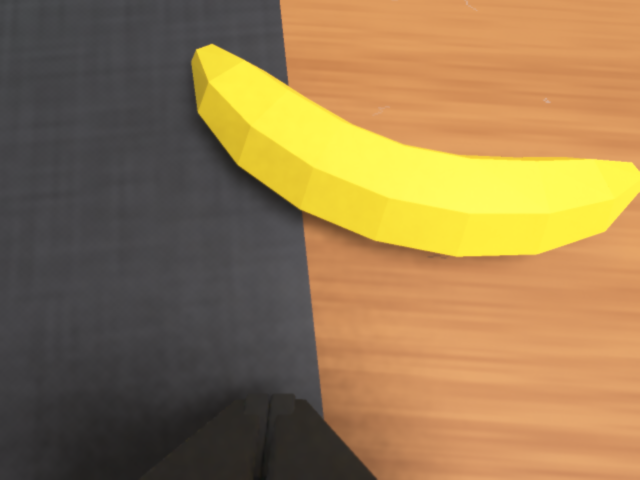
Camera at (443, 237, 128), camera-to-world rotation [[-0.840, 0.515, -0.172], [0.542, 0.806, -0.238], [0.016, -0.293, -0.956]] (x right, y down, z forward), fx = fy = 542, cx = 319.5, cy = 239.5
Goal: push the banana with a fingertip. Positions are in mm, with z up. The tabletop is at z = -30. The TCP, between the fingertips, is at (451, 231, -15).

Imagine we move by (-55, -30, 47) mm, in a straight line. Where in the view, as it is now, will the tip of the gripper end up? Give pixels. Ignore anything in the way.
(410, 119)

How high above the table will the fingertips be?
61 mm

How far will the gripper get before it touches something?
All the way
